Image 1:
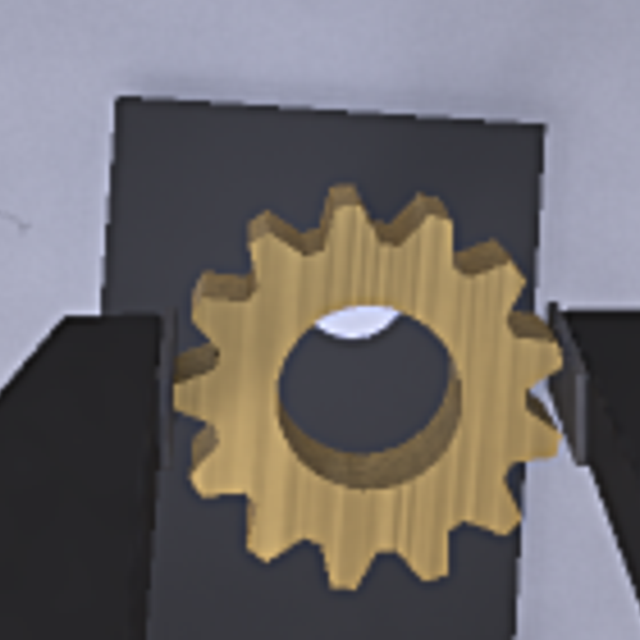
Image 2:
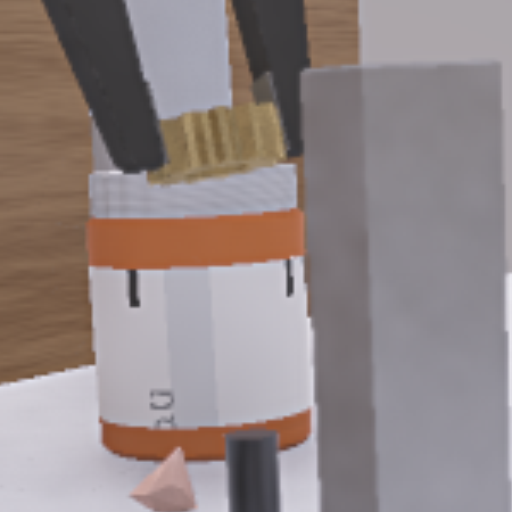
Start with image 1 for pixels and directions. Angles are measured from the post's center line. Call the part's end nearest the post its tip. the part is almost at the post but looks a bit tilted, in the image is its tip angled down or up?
its tip is angled up.
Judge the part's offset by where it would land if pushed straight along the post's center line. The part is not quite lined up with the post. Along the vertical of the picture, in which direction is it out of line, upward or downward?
Downward
